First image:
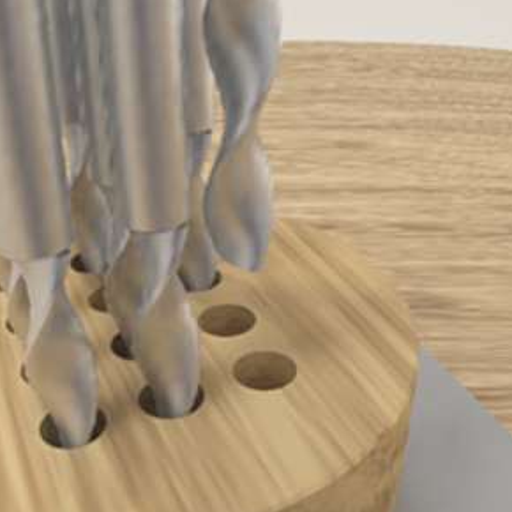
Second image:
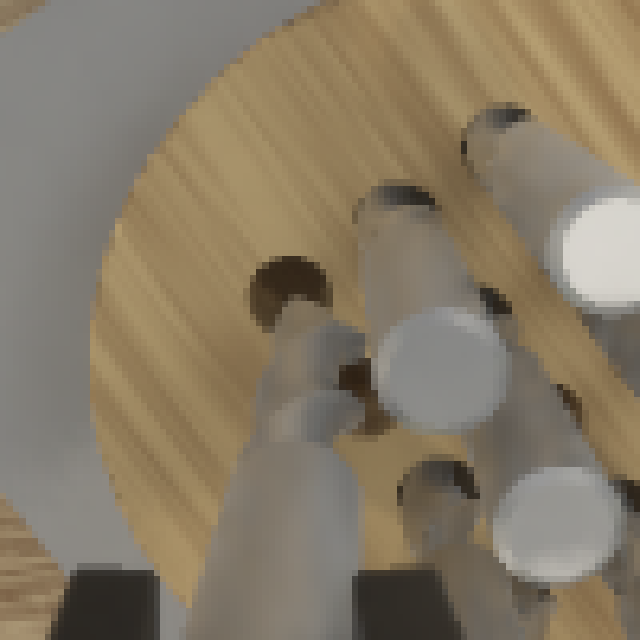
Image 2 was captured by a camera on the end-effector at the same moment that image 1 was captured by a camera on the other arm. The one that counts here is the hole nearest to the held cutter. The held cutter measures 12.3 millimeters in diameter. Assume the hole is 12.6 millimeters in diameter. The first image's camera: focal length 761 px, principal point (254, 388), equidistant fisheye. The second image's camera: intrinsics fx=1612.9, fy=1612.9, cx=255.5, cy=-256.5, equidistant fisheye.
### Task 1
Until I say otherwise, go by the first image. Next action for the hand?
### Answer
Tilt the held cutter's rear end 2 deg left, pivoting on its leading end. Move the held cutter 4.6 mm right and 0.7 mm toward the camera. Then push it straight in.
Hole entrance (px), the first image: (264, 370)
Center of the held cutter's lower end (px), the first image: (237, 256)
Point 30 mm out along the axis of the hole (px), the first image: (264, 231)
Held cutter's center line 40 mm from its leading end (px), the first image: (242, 30)
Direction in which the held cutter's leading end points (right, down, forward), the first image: [-0.03, 0.78, 0.63]
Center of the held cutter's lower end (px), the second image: (322, 332)
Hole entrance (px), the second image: (290, 297)
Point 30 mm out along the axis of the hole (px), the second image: (285, 343)
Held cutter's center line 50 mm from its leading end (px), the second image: (303, 444)
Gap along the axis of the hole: 24.7 mm
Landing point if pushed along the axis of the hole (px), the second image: (322, 295)
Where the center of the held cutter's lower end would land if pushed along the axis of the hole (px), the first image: (240, 368)
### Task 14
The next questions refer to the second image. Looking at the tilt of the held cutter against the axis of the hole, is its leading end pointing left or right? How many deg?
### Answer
Right, 2 deg
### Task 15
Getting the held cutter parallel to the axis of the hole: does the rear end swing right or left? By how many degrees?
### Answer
Right, 2 deg
